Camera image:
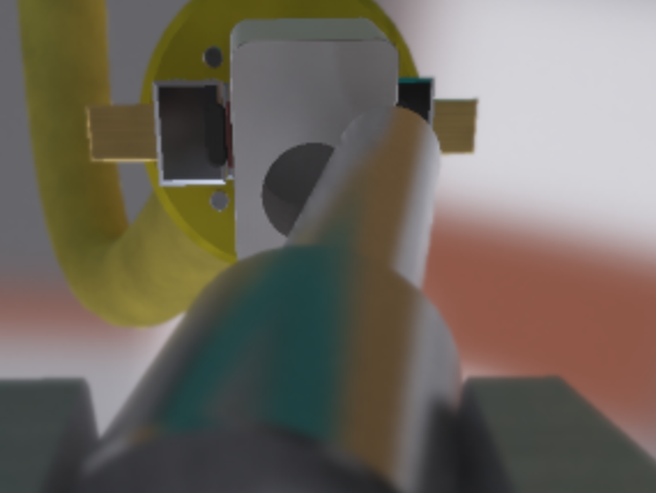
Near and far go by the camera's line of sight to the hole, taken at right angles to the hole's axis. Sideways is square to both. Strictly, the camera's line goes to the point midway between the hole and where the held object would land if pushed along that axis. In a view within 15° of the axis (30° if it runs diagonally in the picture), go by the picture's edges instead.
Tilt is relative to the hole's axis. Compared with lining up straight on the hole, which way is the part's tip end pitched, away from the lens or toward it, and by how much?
Away from the lens, 6°
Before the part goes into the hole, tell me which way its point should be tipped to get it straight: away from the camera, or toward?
Toward
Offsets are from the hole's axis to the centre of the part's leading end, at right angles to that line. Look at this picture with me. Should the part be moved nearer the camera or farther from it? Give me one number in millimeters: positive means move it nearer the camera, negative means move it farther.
-1.5 mm
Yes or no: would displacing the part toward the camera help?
No
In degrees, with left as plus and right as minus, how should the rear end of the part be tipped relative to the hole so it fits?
-13°
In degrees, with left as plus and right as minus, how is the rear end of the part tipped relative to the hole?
+13°
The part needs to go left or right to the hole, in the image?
Left
